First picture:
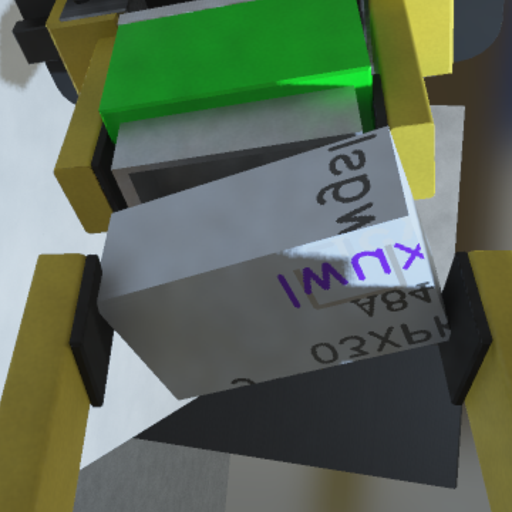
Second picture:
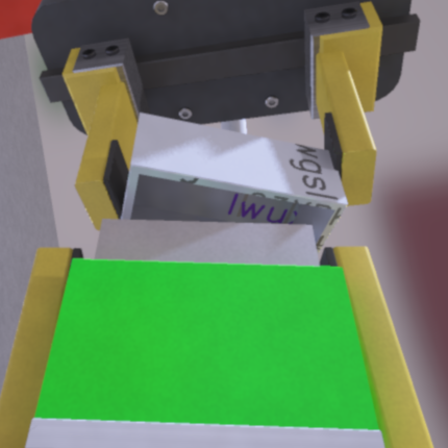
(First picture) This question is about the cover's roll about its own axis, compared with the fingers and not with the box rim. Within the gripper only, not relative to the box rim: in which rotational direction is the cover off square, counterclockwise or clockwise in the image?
Counterclockwise
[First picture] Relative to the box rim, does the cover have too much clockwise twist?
No.
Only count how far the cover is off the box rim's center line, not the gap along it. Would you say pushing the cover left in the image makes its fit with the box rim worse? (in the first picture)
No
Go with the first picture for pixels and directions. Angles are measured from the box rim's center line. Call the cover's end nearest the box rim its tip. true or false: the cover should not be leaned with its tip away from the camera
true
